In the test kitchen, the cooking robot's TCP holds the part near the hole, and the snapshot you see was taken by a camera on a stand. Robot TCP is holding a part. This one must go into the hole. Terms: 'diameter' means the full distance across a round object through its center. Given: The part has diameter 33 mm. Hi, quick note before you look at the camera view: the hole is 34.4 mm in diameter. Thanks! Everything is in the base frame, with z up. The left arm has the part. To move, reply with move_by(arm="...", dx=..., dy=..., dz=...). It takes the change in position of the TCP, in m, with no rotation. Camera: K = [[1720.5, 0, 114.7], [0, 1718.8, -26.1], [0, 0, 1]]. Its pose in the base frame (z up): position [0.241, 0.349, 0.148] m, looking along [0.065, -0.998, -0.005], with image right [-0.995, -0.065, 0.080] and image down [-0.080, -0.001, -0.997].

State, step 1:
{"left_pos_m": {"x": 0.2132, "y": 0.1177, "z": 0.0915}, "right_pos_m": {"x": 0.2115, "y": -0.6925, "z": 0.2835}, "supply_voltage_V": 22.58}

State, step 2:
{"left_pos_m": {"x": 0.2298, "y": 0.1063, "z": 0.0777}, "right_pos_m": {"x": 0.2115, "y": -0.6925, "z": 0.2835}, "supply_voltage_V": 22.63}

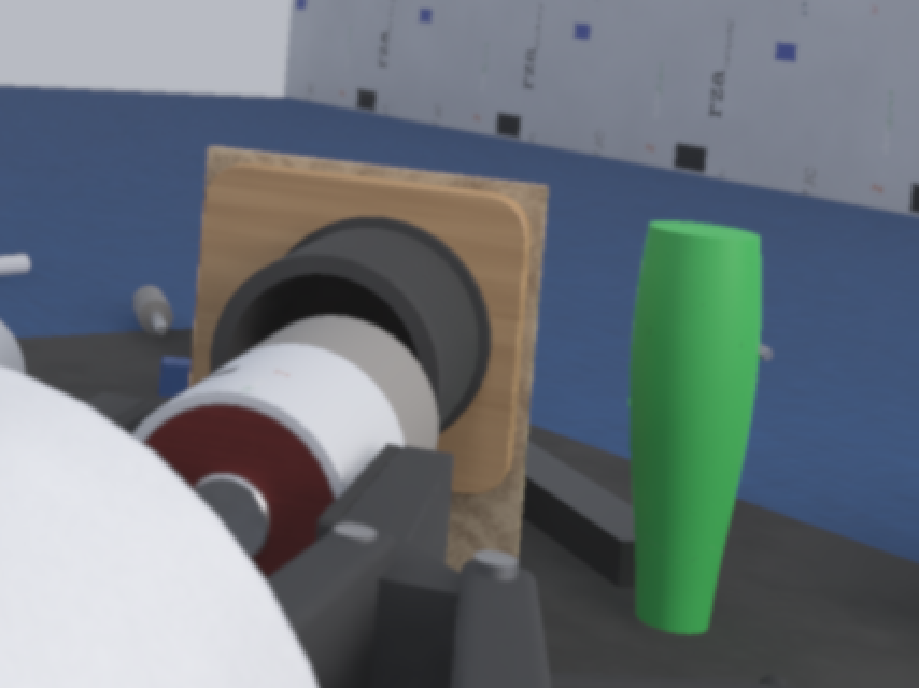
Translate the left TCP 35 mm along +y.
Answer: move_by(arm="left", dx=0.0000, dy=0.0350, dz=0.0000)
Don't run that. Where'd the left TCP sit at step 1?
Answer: {"x": 0.2132, "y": 0.1177, "z": 0.0915}
